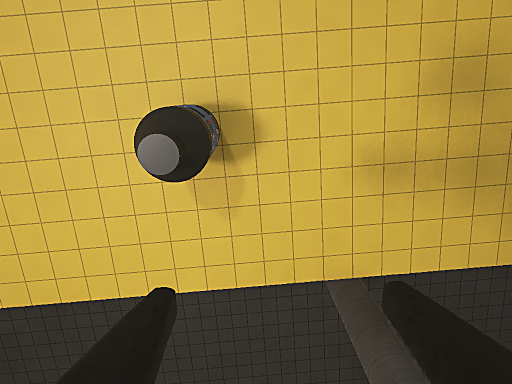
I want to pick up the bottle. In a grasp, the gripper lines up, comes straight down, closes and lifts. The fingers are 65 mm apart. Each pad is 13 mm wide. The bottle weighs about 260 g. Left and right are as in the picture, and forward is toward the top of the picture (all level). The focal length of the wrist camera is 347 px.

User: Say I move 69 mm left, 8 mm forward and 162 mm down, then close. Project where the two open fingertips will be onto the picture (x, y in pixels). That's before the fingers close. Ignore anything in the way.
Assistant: (123, 172) and (210, 170)

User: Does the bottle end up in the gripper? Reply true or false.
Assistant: false
